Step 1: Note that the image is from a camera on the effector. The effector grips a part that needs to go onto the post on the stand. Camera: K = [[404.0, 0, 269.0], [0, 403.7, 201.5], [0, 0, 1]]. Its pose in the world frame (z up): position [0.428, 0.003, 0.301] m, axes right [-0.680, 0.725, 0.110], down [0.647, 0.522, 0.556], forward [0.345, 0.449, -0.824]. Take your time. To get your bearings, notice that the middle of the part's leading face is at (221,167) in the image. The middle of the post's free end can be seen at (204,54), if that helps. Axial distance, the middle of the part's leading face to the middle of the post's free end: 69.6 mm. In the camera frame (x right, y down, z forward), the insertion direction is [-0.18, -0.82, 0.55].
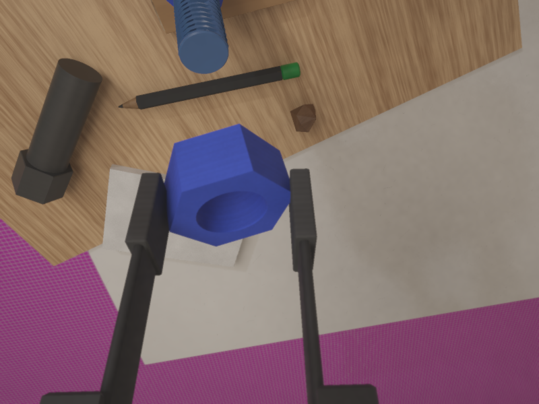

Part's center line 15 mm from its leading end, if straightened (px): (226,200)

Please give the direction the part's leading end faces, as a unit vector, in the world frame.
[-0.17, -0.36, -0.92]

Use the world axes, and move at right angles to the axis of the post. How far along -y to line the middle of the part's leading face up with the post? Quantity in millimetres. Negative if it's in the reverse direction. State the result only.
-1.1

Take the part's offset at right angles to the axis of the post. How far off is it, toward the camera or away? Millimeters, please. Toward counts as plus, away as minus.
+1.7 mm

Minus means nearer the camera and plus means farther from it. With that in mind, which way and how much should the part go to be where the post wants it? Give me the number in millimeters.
+1.7 mm
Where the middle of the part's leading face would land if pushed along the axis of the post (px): (203,51)
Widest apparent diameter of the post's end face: 47 px
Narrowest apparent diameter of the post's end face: 40 px

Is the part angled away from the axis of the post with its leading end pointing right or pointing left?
Left

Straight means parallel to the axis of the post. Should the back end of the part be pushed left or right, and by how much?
Left, 4°
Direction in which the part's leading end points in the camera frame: [-0.24, -0.81, 0.54]

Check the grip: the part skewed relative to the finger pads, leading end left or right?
Left

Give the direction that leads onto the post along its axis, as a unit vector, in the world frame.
[-0.21, -0.31, -0.93]

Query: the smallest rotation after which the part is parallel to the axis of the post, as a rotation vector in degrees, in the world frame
[2, 2, -1]
